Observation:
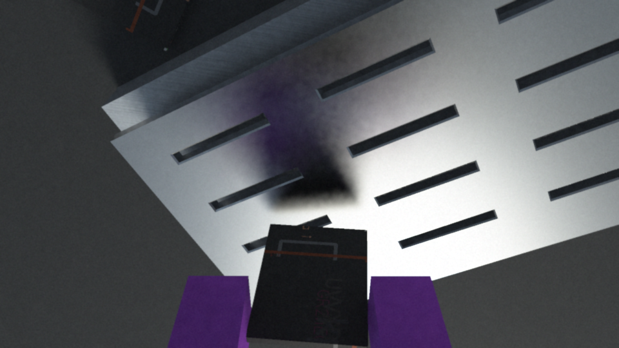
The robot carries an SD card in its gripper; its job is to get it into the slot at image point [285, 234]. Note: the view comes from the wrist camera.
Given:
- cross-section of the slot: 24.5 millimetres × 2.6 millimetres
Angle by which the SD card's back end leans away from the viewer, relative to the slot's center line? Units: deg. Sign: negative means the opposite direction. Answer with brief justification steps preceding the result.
Leading end at (318, 229)
30 mm back along its center line: (307, 335)
If it were straight, that would be at (314, 330)
The difference has a component of 5.8 px away from the viewer
At about 3.18 px/mm, that's 5.8 / 3.18 = 1.8 mm
Its back end leans asin(1.8 / 30) = 3° that way, so its leading end points toward the viewer
Final answer: 3
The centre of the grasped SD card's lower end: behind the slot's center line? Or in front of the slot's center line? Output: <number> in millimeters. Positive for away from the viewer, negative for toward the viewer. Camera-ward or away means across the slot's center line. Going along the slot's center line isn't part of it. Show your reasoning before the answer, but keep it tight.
Leading end at (318, 229), slot at (285, 234)
Gap along the axis ≈ 3.3 mm
Pushed straight in, it lands at (318, 220)
Its miss has a component of 16.7 px toward the viewer
Scale that way ≈ 2.94 px/mm
Offset = 16.7 / 2.94 = 5.7 mm
Final answer: -5.7
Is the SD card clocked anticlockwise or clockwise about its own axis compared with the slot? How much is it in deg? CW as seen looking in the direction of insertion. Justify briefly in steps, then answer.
Across its leading end, its midline runs from (270, 226) to (367, 232)
Matched to the slot, that would run from (276, 241) to (363, 215)
So it's rolled about 27° clockwise
Final answer: clockwise, 27°
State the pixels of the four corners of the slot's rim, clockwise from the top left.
(243, 245), (326, 215), (330, 222), (248, 252)
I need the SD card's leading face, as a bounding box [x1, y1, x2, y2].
[270, 223, 367, 235]
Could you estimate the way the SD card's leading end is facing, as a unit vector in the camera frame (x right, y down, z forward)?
[0.09, -0.62, 0.78]
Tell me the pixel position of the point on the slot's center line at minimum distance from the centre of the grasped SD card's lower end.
(284, 243)
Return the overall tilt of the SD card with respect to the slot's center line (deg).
4°
